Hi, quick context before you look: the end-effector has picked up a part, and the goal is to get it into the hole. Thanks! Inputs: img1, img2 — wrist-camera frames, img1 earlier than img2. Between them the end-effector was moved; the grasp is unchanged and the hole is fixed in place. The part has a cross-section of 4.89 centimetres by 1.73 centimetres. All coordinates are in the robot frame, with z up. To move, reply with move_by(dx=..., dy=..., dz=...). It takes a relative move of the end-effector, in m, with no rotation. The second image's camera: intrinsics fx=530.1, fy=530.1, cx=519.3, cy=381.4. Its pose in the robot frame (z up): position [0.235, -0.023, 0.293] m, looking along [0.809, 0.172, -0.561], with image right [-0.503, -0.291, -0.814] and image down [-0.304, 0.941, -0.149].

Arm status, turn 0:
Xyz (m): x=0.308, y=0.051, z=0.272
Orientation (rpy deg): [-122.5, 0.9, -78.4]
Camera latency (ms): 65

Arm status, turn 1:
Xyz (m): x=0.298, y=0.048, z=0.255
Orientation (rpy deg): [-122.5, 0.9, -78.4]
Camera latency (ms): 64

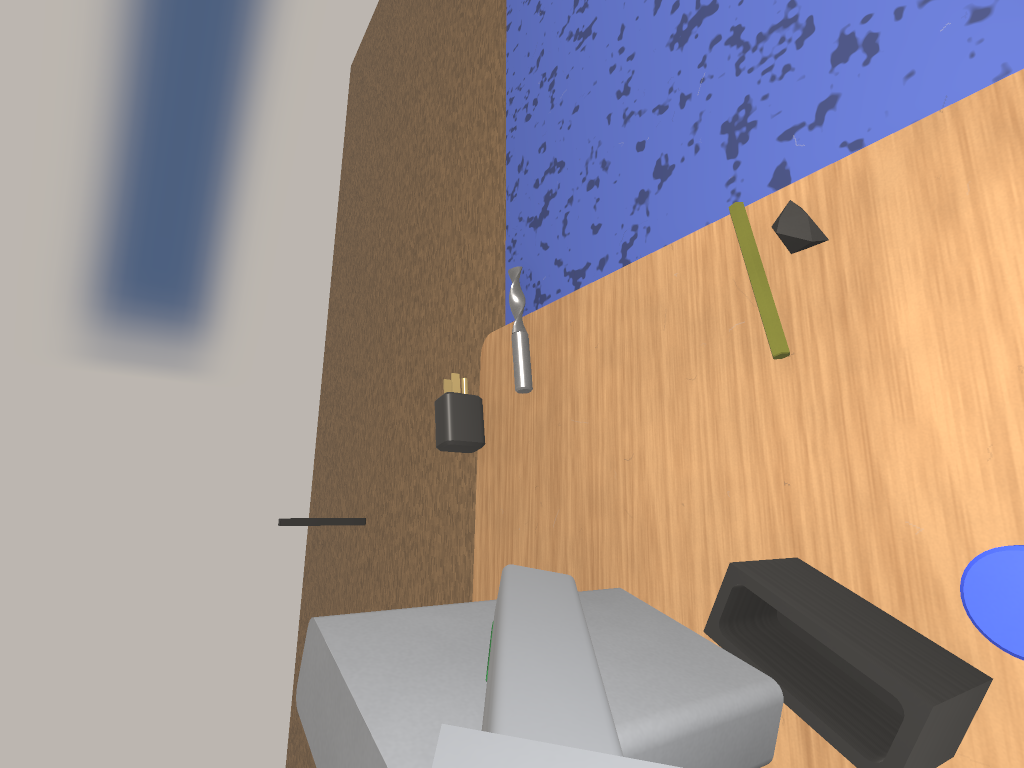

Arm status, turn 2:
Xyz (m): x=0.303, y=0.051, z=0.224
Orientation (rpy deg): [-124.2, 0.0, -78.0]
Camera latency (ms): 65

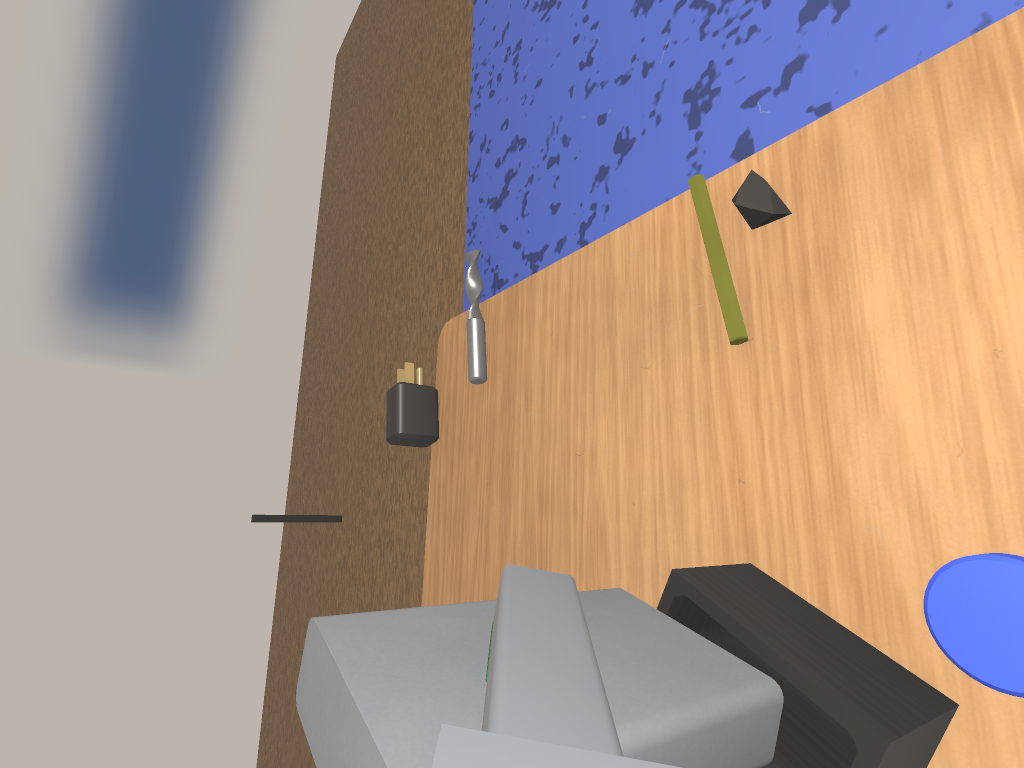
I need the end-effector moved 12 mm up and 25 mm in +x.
move_by(dx=0.025, dy=0.000, dz=0.012)

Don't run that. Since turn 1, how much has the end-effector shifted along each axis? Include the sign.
x=0.005, y=0.003, z=-0.031

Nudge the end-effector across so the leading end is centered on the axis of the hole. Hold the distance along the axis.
move_by(dx=-0.008, dy=0.002, dz=0.000)
